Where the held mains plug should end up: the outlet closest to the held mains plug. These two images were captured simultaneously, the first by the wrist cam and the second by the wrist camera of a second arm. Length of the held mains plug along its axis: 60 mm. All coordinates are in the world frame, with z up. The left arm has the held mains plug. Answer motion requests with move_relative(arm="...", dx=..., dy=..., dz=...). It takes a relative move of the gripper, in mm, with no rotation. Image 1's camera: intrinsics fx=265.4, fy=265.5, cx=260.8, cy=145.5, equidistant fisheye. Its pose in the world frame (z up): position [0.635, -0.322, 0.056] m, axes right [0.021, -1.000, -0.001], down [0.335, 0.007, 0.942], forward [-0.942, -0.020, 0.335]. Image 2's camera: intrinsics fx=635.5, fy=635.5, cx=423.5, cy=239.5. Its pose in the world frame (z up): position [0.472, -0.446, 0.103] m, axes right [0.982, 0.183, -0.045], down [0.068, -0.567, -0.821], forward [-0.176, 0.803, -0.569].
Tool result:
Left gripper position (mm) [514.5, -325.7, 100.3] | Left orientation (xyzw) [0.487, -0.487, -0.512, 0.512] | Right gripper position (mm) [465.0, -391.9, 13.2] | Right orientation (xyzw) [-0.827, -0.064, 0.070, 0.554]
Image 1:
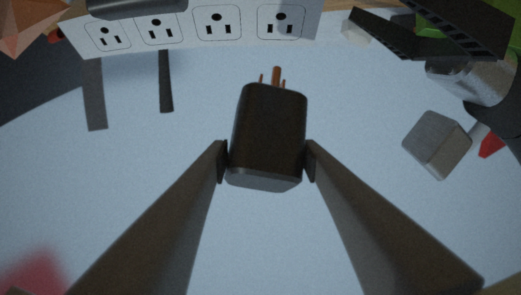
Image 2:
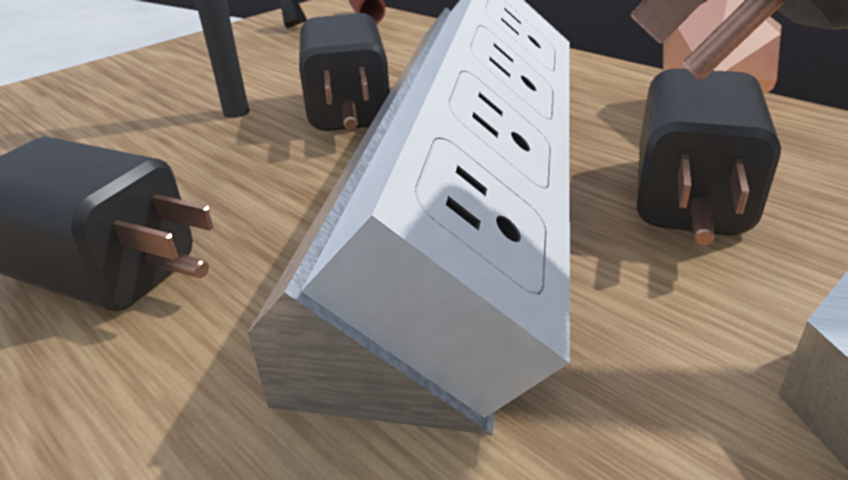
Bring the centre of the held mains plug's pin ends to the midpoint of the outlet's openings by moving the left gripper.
move_relative(arm="left", dx=-30.0, dy=-5.8, dz=-31.5)
